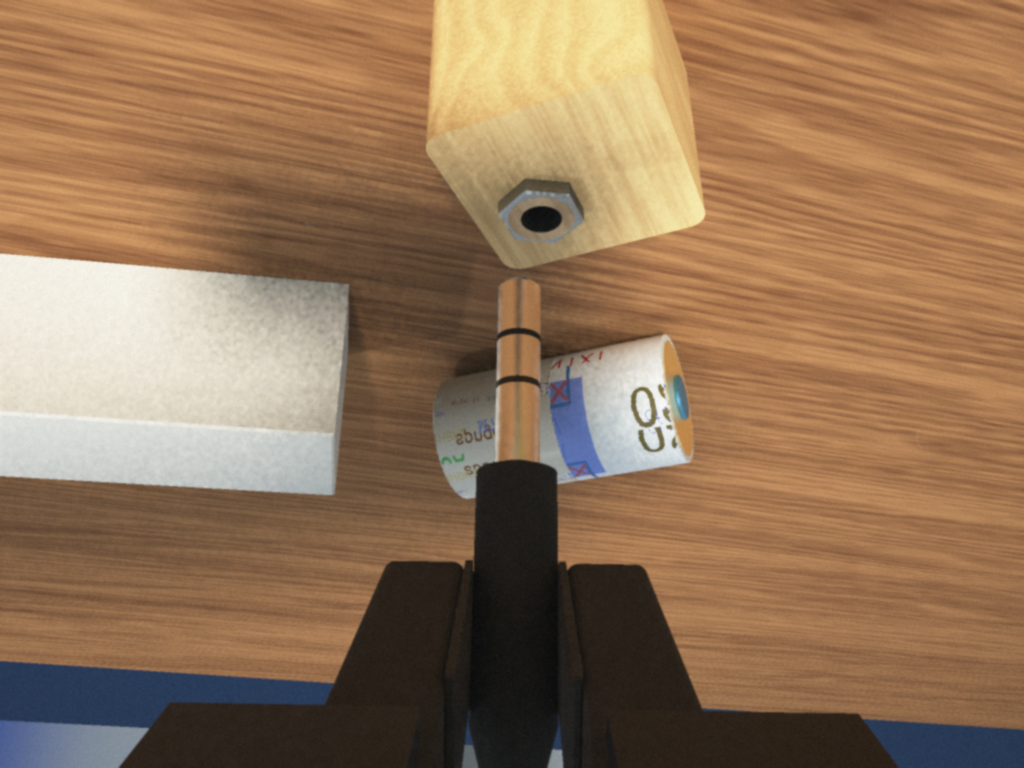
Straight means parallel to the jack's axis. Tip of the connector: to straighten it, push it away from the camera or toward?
Away
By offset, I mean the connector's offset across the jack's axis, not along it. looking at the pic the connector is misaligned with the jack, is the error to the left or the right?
to the left
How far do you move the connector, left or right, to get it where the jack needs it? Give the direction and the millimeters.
4 mm right
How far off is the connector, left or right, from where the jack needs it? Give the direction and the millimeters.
4 mm left
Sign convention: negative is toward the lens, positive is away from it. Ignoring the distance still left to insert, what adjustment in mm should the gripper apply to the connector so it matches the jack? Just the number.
3
